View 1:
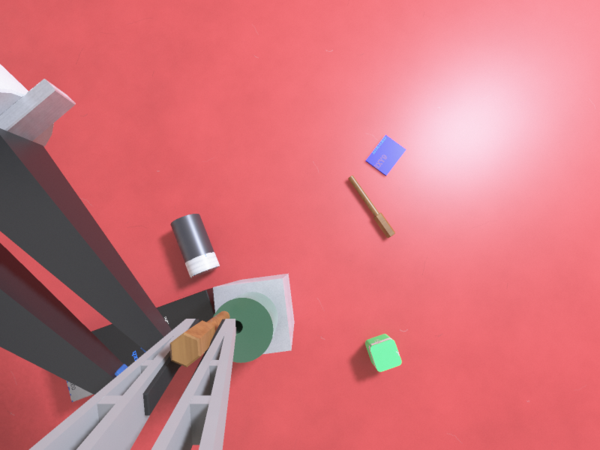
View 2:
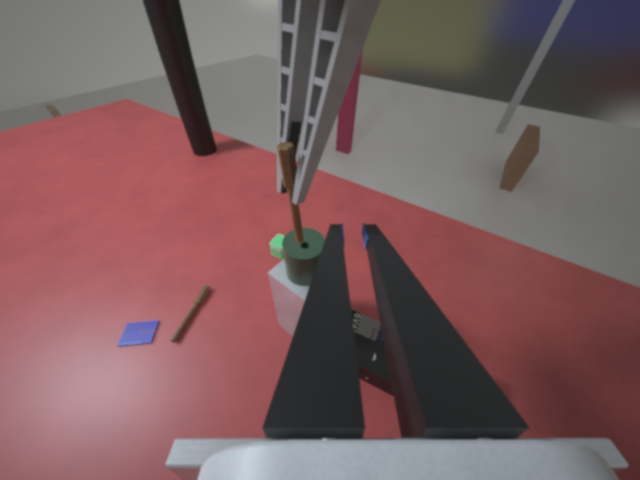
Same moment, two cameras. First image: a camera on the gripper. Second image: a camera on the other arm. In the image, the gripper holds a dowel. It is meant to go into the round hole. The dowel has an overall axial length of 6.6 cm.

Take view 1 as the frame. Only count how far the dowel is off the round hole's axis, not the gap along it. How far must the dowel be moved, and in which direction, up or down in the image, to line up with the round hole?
7.1 mm down

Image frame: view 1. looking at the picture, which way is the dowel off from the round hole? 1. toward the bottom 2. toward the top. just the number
2

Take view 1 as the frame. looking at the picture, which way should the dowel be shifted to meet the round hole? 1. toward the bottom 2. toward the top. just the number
1

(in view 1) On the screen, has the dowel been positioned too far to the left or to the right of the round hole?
It has been positioned too far to the left.

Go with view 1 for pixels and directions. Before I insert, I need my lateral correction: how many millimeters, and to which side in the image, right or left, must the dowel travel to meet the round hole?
3.3 mm, right

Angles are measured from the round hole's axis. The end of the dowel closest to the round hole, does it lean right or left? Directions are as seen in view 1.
It leans left.

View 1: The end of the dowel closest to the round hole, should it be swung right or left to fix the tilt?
It should be swung right.

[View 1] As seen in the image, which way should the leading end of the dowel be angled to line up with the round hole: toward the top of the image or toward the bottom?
top

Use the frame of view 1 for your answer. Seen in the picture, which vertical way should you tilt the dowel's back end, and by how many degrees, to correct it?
Down, 2°

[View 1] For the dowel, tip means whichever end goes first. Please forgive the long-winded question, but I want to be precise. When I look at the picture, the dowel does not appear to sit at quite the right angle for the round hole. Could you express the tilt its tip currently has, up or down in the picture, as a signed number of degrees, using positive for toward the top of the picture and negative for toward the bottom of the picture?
-2°
